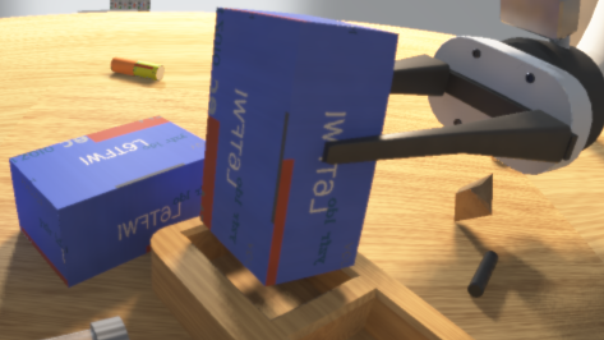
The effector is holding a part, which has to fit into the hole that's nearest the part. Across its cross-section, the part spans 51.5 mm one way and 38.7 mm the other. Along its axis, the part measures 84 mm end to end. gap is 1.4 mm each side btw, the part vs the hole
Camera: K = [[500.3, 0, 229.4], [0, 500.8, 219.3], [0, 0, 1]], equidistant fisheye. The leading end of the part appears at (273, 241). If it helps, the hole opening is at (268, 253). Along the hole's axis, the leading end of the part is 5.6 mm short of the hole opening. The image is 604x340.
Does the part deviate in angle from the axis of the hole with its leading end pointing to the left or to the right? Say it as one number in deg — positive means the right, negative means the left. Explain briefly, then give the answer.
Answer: Leading end at (273, 241)
50 mm back along its center line: (291, 114)
If it were straight, that would be at (292, 120)
The difference has a component of 2.7 px to the left
At about 2.95 px/mm, that's 2.7 / 2.95 = 0.9 mm
Its top leans asin(0.9 / 50) = 1° that way, so its leading end points to the right
Answer: 1
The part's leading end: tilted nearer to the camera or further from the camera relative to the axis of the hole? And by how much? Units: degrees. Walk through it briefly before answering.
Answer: Leading end at (273, 241)
50 mm back along its center line: (291, 114)
If it were straight, that would be at (292, 120)
The difference has a component of 7.3 px further from the camera
At about 1.06 px/mm, that's 7.3 / 1.06 = 6.9 mm
Its top leans asin(6.9 / 50) = 8° that way, so its leading end points nearer to the camera
Answer: nearer, 8 deg
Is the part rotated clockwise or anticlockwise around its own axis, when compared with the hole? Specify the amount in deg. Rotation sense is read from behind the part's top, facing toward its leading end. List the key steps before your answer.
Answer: Across its leading end, its midline runs from (228, 249) to (313, 234)
Matched to the hole, that would run from (233, 253) to (308, 231)
So it's rolled about 9° clockwise
Answer: clockwise, 9 deg
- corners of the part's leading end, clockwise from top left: (199, 219), (279, 208), (354, 265), (264, 286)
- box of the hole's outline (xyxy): [186, 206, 353, 315]
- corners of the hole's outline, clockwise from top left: (186, 233), (265, 206), (353, 274), (271, 315)
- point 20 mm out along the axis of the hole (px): (275, 210)
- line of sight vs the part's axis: 62 deg
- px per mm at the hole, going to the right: 2.6
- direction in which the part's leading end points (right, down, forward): [-0.09, 0.90, 0.43]
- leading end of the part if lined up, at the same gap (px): (270, 242)
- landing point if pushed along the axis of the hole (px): (271, 253)
